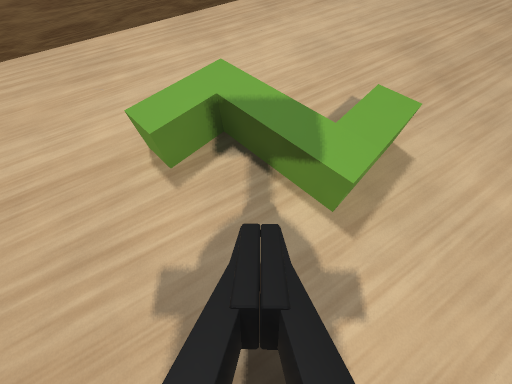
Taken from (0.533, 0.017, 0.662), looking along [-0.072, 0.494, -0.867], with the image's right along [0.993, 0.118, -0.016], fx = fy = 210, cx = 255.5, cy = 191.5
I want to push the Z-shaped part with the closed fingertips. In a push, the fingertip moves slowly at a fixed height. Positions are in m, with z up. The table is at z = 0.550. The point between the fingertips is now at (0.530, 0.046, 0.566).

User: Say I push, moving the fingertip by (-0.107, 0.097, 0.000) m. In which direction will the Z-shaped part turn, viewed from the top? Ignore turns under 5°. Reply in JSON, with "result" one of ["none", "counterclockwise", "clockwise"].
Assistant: {"result": "clockwise"}

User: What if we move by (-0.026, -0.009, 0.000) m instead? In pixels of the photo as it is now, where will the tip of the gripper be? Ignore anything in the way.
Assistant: (201, 253)

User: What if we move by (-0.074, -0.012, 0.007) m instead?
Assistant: (87, 243)
